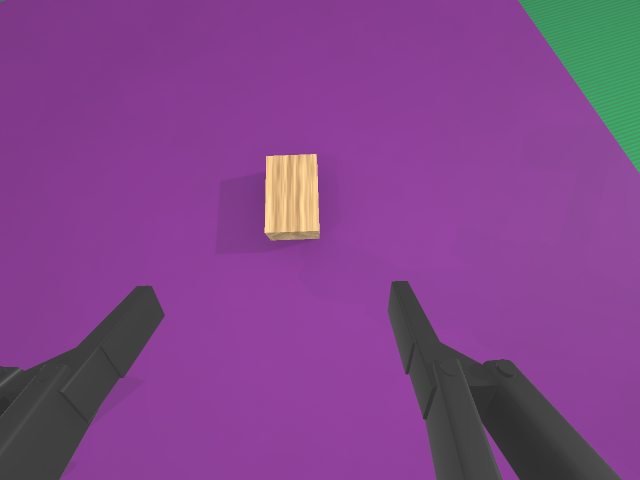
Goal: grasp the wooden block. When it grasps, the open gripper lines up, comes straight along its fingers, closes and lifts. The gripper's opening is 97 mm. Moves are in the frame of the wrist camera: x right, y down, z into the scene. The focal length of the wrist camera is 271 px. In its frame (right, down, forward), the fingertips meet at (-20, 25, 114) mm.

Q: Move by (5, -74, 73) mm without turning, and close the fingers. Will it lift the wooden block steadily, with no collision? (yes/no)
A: no
